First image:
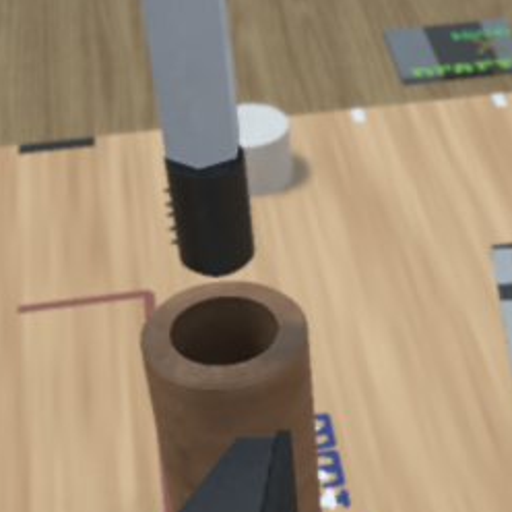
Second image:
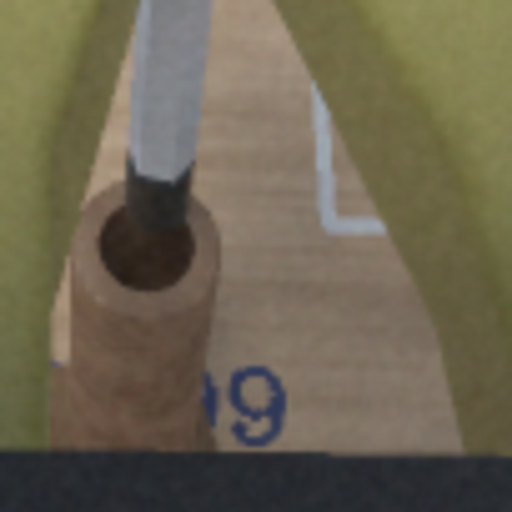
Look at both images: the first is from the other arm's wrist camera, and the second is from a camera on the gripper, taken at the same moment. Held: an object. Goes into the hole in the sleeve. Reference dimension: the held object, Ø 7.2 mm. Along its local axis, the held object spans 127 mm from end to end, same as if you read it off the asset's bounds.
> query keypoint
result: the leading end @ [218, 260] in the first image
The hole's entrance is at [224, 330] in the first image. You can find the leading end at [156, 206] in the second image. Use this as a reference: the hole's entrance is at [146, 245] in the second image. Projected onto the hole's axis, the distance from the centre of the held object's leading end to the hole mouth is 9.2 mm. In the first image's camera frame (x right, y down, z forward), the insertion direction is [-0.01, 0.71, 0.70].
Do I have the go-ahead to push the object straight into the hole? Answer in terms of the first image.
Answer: Yes. It's lined up and straight, so push it straight in.
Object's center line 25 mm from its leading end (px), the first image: [186, 18]
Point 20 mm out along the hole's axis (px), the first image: [201, 160]
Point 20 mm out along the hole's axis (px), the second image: [153, 162]
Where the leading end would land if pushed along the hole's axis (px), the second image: [153, 243]
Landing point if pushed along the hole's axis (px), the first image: [227, 334]

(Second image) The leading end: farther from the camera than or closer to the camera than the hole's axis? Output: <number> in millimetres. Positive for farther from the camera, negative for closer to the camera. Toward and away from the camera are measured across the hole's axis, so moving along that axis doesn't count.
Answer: +0.4
